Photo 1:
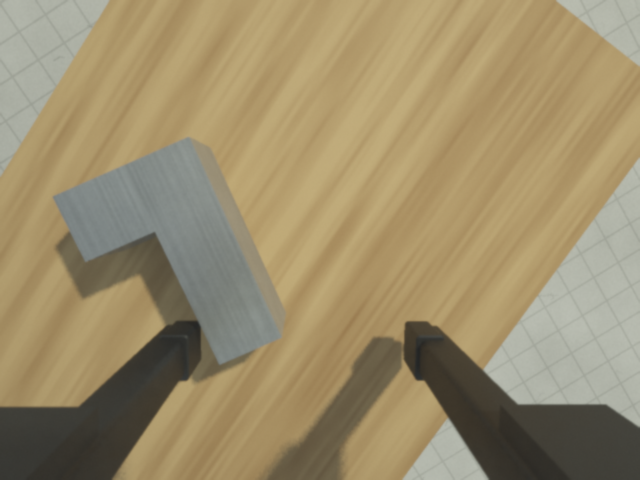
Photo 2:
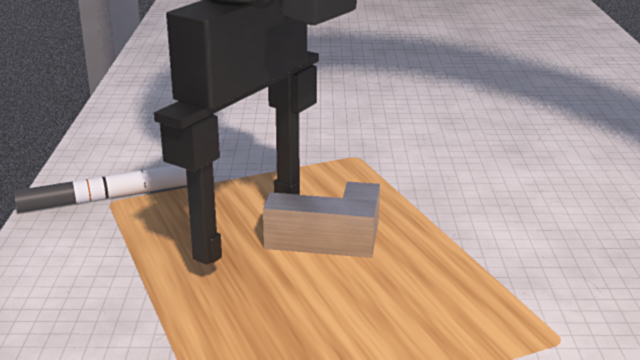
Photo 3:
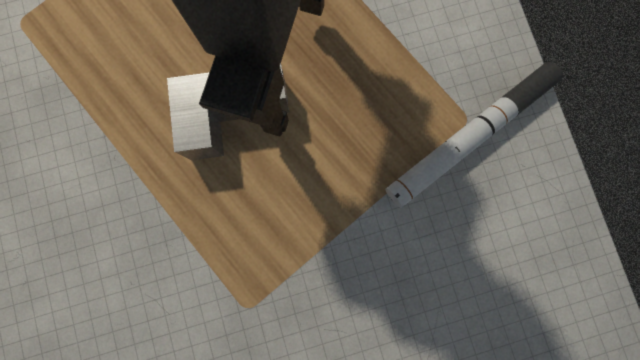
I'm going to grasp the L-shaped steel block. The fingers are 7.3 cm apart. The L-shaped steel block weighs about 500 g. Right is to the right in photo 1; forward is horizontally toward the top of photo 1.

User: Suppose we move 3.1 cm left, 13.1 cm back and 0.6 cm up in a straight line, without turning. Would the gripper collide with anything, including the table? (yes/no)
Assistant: no
